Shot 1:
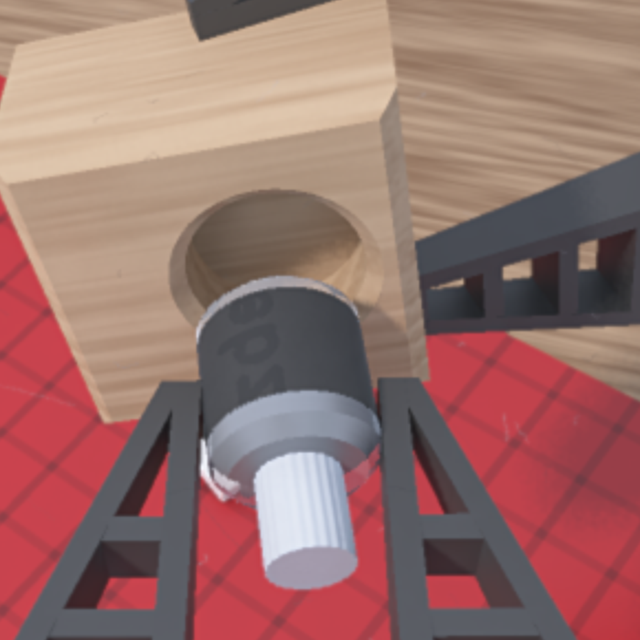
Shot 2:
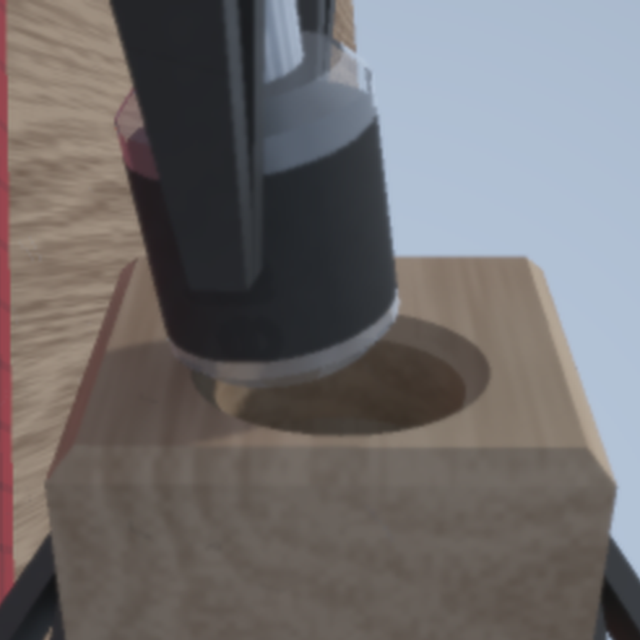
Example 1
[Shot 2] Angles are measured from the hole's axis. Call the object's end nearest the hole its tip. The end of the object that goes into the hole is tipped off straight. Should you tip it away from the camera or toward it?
toward

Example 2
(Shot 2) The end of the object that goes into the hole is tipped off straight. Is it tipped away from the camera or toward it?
away

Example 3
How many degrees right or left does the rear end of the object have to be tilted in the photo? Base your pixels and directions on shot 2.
9° right.

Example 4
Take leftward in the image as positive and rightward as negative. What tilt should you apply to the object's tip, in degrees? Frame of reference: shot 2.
9°

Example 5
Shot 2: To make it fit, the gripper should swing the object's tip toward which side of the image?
Left

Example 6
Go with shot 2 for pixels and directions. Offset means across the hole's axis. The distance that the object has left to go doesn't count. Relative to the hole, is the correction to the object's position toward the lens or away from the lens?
Toward the lens

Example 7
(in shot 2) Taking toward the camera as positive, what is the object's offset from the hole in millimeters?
-1 mm

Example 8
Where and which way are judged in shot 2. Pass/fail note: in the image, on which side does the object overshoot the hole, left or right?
Left

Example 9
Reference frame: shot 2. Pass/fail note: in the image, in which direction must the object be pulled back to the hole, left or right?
Right

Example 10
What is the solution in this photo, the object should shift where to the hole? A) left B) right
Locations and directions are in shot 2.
B
